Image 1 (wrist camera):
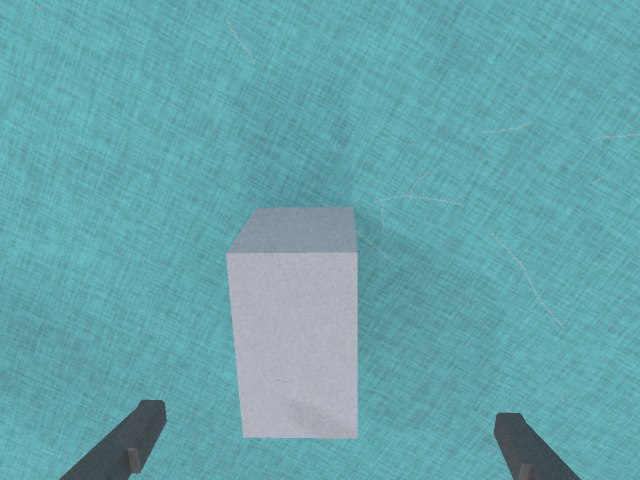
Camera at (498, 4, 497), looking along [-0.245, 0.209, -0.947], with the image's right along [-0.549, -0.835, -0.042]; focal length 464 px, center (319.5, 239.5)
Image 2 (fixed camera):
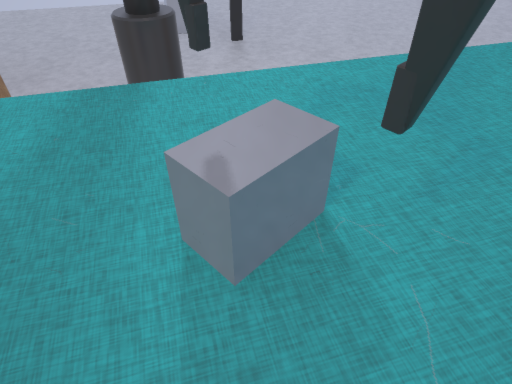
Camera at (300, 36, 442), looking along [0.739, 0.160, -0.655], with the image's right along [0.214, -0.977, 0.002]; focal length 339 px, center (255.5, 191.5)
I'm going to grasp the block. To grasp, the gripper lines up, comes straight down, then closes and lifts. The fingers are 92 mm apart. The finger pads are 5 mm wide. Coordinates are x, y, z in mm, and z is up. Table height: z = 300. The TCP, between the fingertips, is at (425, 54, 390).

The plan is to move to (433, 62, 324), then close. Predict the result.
It's held firmly, and lifts cleanly.

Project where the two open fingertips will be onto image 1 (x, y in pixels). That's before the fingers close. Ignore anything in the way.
(196, 300) and (418, 306)

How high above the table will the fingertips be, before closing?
24 mm
